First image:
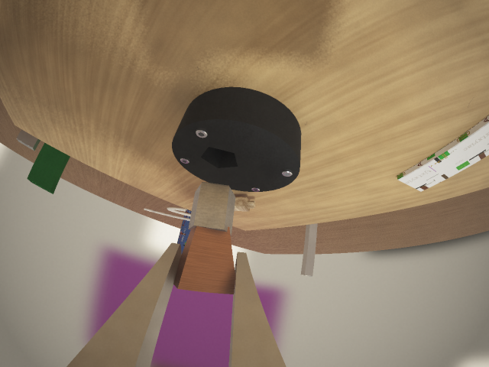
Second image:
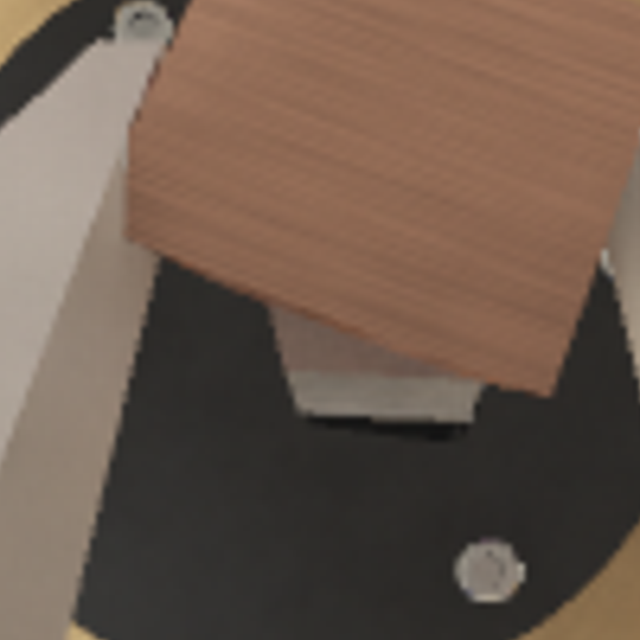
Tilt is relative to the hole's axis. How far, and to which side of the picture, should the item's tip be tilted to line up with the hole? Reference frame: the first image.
5° to the right

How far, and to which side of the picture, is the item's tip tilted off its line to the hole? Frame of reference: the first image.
5° to the left

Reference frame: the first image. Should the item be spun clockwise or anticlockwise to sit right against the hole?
clockwise

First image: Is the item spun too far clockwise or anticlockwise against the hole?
anticlockwise

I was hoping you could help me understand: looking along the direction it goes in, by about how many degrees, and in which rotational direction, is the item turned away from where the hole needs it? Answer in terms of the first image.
4° counterclockwise

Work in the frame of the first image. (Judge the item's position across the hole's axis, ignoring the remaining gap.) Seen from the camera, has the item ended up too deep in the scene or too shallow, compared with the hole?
Too shallow

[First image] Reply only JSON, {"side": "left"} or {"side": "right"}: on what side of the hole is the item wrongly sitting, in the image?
{"side": "right"}

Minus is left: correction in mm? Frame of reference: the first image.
-2 mm
